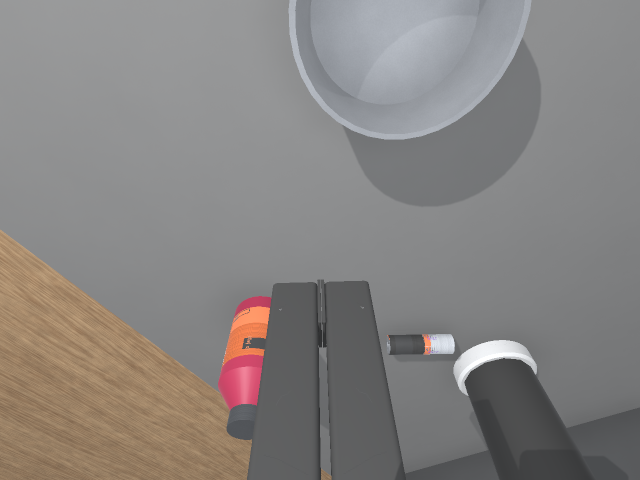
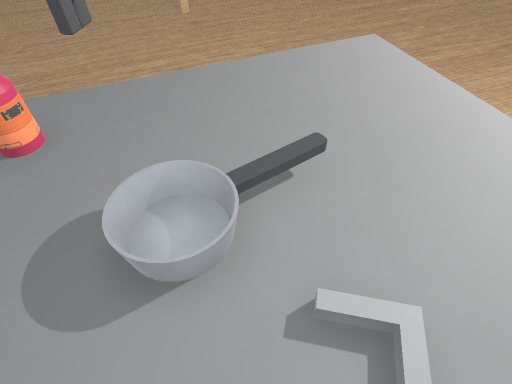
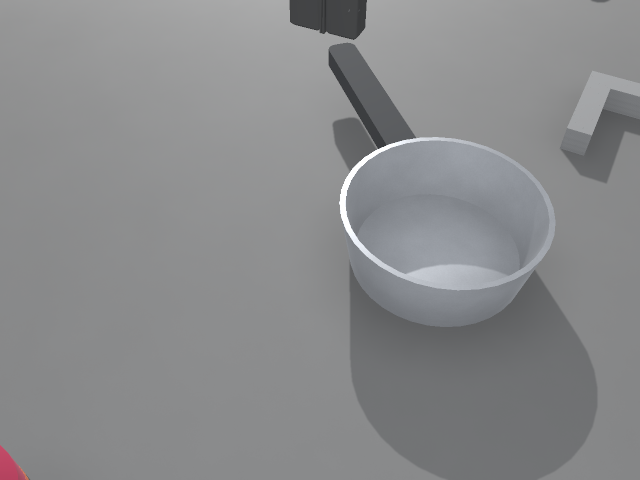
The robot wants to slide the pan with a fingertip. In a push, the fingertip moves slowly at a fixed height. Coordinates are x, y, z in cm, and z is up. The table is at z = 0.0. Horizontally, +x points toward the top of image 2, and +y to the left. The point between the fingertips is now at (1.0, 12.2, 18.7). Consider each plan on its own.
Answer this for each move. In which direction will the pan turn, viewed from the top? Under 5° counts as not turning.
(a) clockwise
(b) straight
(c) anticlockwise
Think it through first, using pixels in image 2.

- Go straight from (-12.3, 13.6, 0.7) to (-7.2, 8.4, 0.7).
Center of mass: (187, 218)
Path: (89, 294) to (159, 245)
Looking along the push, its line passes 0.1 cm right of the center of mass.
That leaves almost no lever to turn it.
Answer: b

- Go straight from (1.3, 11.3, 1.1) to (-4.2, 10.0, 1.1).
Center of mass: (187, 218)
Path: (148, 183) to (149, 220)
Looking along the push, its line passes 4.0 cm right of the center of mass.
Pushing on the right turns it counterclockwise.
Answer: c
